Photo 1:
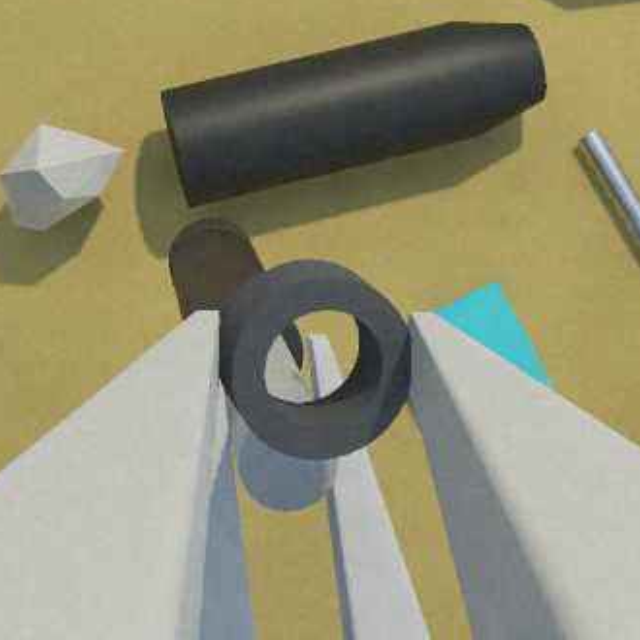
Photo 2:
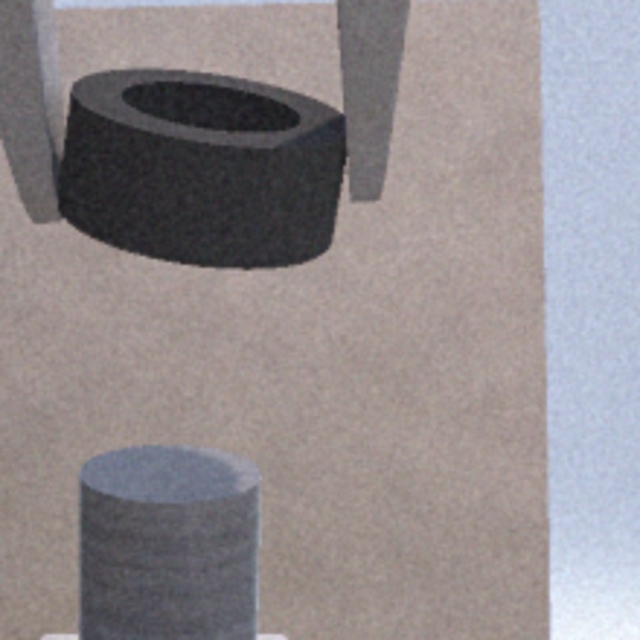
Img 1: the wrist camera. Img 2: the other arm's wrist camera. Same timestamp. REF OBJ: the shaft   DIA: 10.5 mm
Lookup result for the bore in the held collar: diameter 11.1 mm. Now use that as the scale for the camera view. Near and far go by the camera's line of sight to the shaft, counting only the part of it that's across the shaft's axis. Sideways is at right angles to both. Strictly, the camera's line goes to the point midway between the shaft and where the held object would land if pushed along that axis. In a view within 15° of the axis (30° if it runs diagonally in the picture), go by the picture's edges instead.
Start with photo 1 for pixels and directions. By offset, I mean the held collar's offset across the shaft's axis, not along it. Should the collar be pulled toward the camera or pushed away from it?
pushed
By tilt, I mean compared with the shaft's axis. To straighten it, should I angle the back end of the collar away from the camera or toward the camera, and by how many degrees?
Toward the camera, 6 degrees
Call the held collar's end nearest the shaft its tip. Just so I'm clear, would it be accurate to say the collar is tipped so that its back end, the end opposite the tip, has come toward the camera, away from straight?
No
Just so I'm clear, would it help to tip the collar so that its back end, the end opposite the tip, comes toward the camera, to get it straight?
Yes
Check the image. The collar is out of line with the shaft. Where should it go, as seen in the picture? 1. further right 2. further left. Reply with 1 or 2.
2
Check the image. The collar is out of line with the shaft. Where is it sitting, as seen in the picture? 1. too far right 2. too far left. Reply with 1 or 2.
1
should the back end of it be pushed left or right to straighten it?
left
